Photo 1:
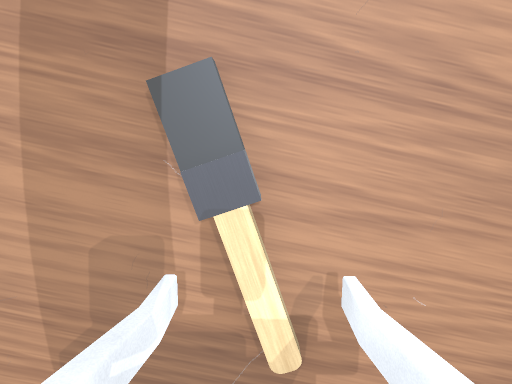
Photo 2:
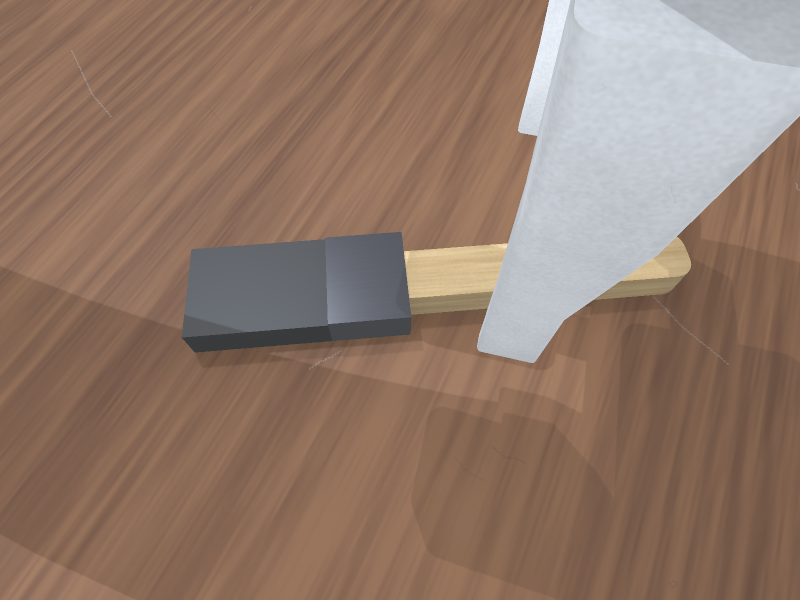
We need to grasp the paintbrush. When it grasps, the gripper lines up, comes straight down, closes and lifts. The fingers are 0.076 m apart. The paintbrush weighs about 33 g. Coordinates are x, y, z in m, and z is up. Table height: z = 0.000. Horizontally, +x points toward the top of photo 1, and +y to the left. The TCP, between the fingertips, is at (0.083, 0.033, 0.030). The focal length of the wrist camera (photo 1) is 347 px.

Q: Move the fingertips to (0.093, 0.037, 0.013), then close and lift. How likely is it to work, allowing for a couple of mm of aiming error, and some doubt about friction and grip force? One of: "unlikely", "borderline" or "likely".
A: borderline

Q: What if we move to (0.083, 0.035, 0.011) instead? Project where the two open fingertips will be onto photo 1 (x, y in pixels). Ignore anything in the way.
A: (182, 273) and (329, 274)

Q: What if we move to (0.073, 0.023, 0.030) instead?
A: (201, 311) and (364, 312)

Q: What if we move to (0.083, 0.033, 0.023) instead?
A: (181, 283) and (338, 284)

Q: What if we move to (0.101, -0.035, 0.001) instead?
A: (316, 235) and (460, 236)
